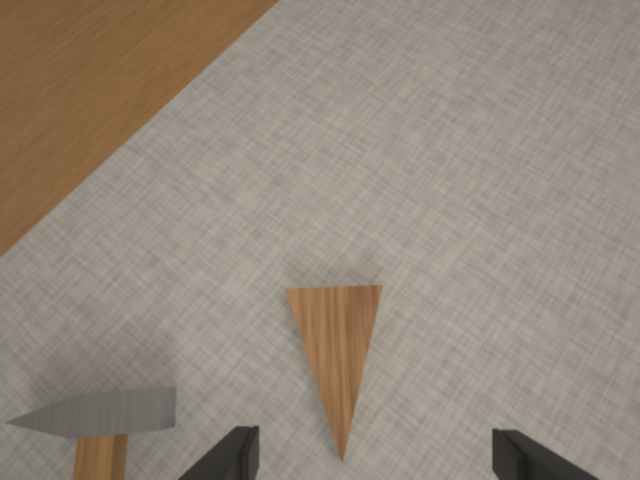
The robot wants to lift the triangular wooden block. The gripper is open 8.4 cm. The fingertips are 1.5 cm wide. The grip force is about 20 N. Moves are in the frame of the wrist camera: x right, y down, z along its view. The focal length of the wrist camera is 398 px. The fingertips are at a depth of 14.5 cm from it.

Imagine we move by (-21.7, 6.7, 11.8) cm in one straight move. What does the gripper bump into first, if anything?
Nothing

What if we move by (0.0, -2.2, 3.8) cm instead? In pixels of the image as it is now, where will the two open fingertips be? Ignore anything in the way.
(272, 354) and (456, 356)

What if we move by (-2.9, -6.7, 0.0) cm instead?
(180, 263) and (411, 263)

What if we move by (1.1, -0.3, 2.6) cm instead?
(295, 408) and (491, 410)
